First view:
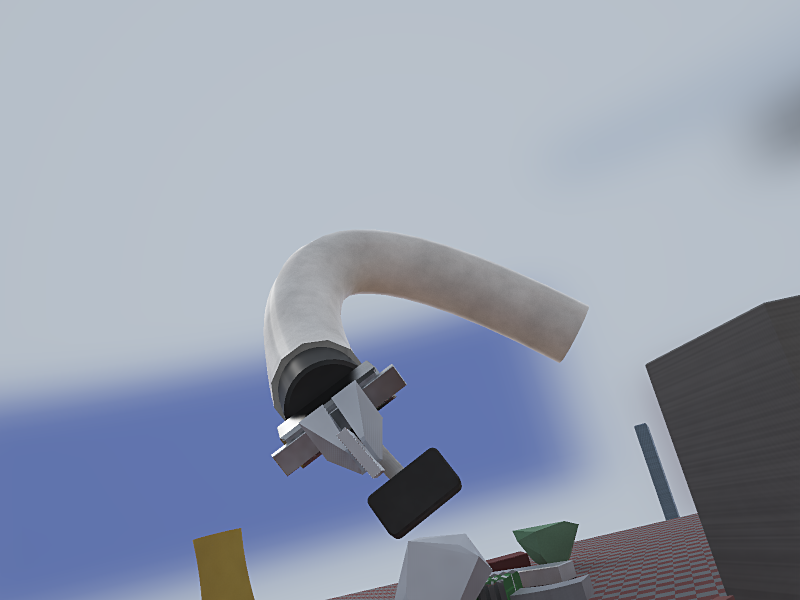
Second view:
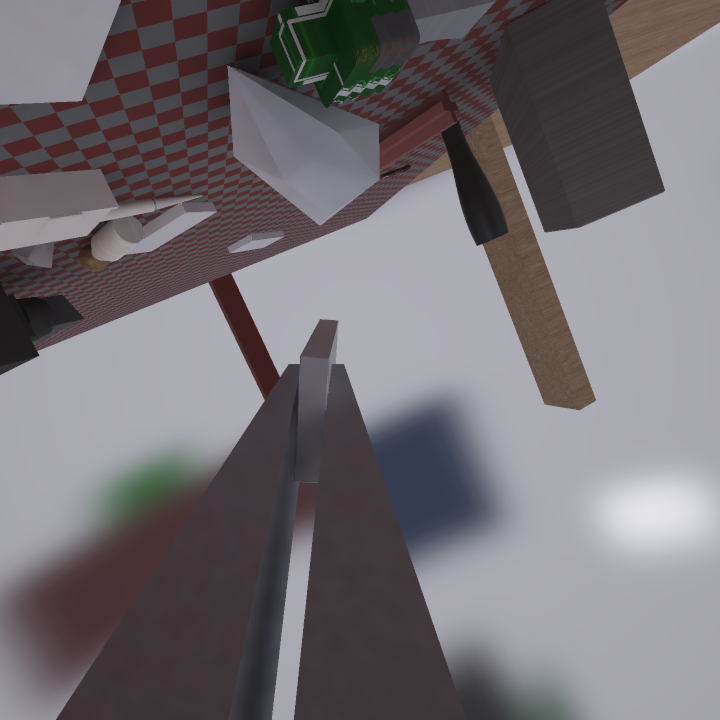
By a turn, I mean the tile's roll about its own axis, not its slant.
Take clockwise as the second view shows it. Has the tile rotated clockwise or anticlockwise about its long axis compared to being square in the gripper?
clockwise
